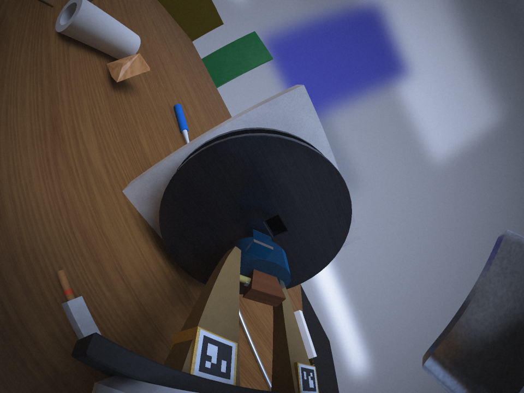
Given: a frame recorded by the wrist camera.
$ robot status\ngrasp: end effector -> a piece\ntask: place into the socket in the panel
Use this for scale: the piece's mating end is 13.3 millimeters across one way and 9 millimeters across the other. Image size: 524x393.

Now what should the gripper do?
Roll the piece 31° clockwise, as seen from its tail end. Move the piece 12 mm right and 5 mm to the near side. Then slide it straight in.
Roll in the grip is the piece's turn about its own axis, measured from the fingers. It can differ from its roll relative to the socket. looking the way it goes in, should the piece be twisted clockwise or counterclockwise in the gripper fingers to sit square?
clockwise
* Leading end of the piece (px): (258, 237)
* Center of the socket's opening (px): (275, 226)
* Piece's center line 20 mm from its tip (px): (260, 260)
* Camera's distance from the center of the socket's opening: 14.1 cm
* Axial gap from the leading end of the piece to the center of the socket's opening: 2 mm
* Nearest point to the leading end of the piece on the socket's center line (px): (276, 228)
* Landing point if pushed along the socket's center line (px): (258, 235)
